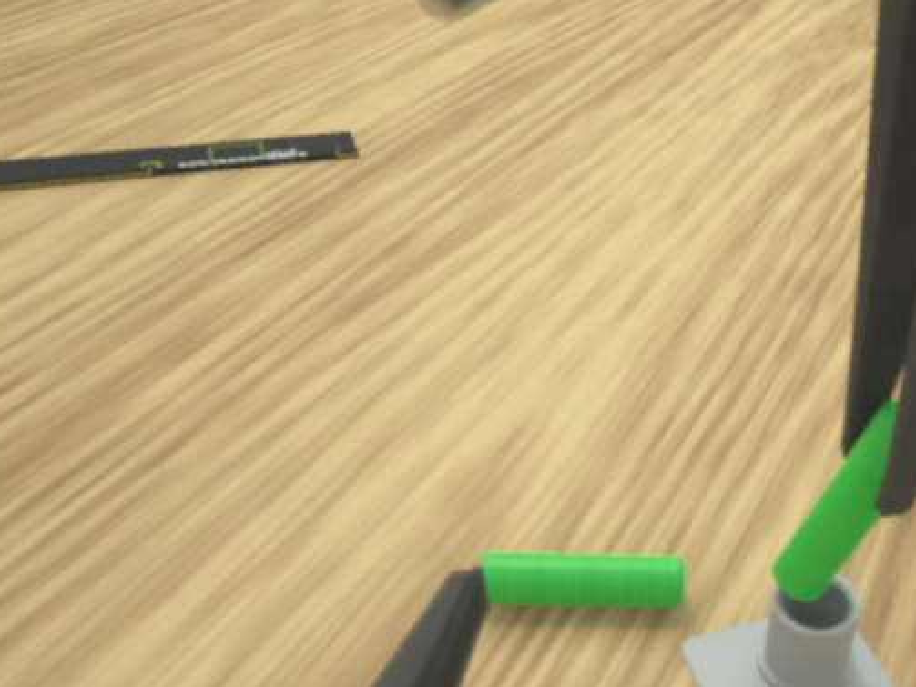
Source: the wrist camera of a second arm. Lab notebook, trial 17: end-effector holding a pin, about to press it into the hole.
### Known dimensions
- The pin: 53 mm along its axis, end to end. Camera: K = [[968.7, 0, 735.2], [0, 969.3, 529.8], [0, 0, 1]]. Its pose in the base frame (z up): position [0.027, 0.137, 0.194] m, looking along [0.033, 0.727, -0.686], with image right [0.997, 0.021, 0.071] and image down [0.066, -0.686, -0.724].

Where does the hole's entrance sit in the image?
[816, 600]

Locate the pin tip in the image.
[794, 582]

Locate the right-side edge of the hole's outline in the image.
[850, 606]

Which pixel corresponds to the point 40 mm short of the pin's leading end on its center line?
[882, 463]

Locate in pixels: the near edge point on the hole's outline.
[812, 626]

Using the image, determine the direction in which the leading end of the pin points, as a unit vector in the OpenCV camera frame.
[-0.43, 0.66, 0.61]

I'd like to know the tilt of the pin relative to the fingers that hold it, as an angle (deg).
18°

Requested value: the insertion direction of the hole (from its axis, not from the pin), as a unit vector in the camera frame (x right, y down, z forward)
[-0.07, 0.72, 0.69]

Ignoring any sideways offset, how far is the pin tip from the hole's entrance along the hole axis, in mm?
3 mm

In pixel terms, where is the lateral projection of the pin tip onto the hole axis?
[818, 591]

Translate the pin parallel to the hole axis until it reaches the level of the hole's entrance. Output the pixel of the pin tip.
[793, 590]

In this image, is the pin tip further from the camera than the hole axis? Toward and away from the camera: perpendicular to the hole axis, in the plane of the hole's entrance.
Yes

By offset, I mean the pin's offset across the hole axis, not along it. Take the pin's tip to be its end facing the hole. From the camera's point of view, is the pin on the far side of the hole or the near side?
The far side

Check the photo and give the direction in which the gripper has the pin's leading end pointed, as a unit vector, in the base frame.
[-0.36, -0.02, -0.93]

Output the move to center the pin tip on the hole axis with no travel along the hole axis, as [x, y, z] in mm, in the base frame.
[5.6, -2.7, 0.0]

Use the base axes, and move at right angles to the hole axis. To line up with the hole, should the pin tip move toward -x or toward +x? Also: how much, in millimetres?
+x, 6 mm

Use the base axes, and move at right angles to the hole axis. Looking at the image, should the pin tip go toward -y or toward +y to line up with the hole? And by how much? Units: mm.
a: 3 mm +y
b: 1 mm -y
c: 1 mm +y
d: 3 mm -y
d

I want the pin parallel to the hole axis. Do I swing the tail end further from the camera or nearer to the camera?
Nearer

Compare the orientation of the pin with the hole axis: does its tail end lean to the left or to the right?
Right

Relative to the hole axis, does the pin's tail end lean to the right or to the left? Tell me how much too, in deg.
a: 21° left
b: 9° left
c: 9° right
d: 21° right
d
